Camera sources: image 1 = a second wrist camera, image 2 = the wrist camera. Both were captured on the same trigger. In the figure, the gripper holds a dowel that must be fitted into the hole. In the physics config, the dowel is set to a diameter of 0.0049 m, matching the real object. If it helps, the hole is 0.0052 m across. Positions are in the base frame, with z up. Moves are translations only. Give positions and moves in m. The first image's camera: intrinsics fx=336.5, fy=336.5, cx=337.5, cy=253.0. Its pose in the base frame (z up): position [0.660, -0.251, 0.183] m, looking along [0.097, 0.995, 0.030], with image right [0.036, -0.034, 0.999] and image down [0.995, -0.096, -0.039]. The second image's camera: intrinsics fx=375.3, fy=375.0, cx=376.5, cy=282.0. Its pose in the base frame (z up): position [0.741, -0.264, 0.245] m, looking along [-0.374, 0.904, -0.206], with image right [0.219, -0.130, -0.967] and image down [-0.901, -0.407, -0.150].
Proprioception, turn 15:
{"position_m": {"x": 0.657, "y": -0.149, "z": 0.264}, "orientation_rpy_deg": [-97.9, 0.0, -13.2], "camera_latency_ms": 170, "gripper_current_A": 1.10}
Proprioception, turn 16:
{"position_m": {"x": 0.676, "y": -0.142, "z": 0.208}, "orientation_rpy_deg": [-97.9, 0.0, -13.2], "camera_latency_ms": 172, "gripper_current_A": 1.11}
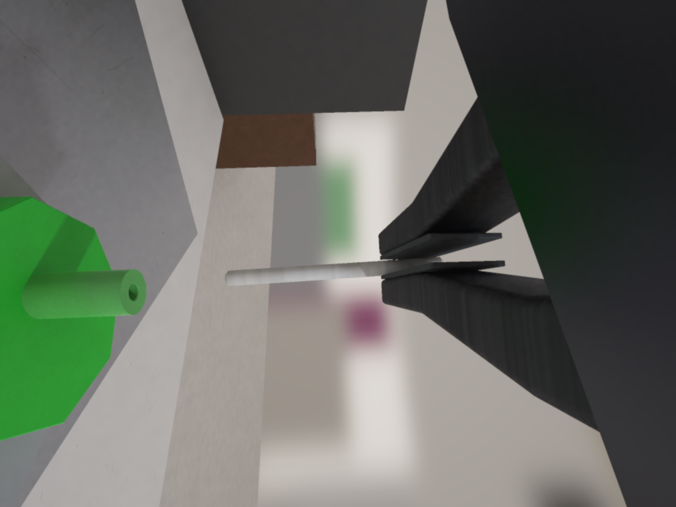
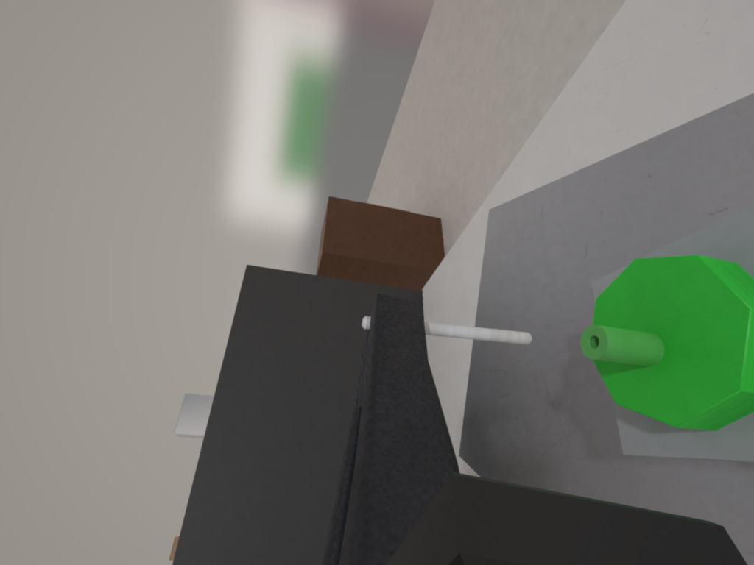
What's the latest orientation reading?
[-97.9, 0.0, -13.2]

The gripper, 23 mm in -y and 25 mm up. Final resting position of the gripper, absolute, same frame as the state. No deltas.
{"x": 0.676, "y": -0.165, "z": 0.233}

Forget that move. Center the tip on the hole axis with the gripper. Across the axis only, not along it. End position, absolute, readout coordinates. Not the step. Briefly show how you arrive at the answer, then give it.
Now at {"x": 0.676, "y": -0.142, "z": 0.208}
Move by {"x": 0.003, "y": -0.001, "z": 0.000}
x: 0.676 + 0.003 = 0.679
y: -0.142 - 0.001 = -0.143
z: 0.208 + 0.000 = 0.208
Final answer: {"x": 0.679, "y": -0.143, "z": 0.208}
